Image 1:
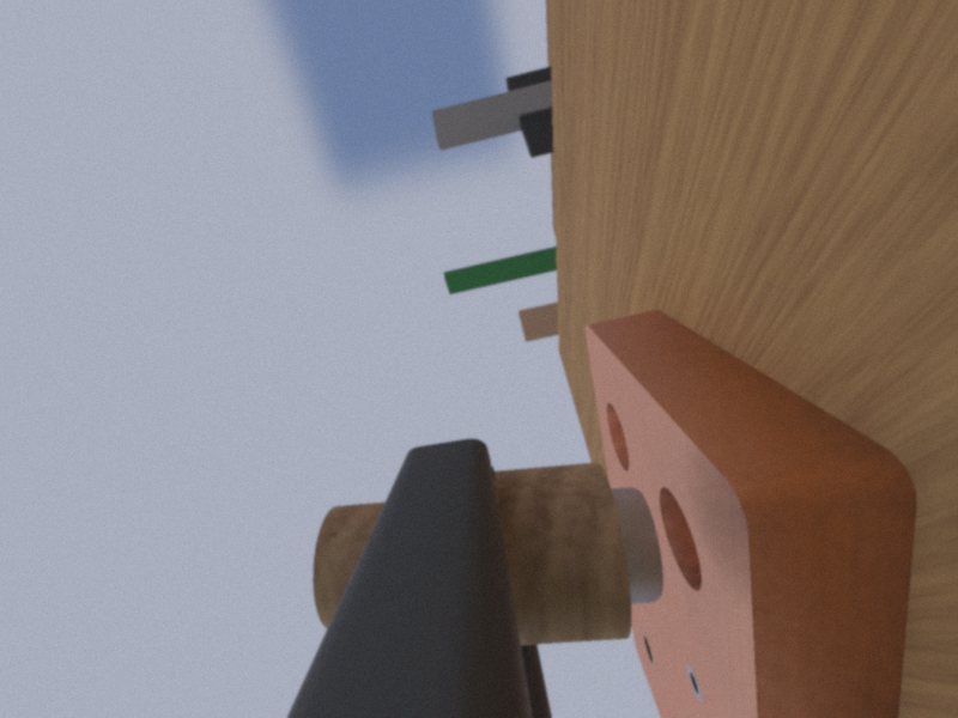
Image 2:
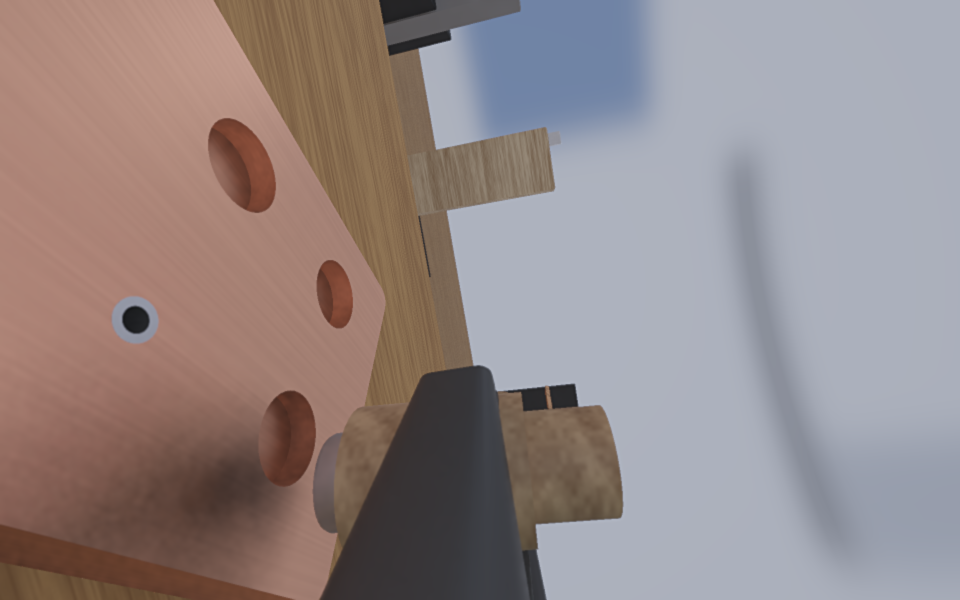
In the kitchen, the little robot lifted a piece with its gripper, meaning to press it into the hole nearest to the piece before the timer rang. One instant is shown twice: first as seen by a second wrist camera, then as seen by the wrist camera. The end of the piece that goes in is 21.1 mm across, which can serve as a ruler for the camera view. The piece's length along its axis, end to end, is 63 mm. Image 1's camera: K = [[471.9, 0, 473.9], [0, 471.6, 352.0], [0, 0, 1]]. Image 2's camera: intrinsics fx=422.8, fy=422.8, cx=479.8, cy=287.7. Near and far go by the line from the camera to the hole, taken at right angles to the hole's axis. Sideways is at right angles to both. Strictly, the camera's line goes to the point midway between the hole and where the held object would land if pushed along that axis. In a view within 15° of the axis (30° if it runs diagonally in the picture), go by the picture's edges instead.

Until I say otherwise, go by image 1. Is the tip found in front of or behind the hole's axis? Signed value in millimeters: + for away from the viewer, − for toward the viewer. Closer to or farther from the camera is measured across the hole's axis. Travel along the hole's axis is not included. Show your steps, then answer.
Image 1: tip at [645, 541], hole at [678, 537]
Image 2: tip at [333, 481], hole at [290, 436]
Let g be the gap along the axis, d the offset away from image 1's camera, and s the offset downward in image 1
s ≈ -0.2 mm
In image 1 it looks 6.2 mm out along the axis: 0.97 g + 0.24 d = 6.2
In image 2 it looks 10.7 mm across the axis (down is positive): -0.96 d + 0.29 s = 10.7
Solving: g = 9.2 mm, d = -11.2 mm
Final answer: -11.2

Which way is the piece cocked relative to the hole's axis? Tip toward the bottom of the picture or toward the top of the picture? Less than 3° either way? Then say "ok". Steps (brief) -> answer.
Tip at [645, 541]
50 mm back along its center line: [397, 560]
If it were straight, that would be at [401, 587]
The difference has a component of 27.7 px toward the top of the picture
At about 5.34 px/mm, that's 27.7 / 5.34 = 5.2 mm
Its back end leans asin(5.2 / 50) = 6° that way, so its tip points toward the bottom of the picture
Final answer: down
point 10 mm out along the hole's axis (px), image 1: [632, 545]
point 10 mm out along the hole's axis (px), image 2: [329, 433]
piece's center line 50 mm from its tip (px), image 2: [549, 463]
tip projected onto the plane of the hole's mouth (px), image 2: [297, 483]
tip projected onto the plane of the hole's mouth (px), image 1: [692, 533]
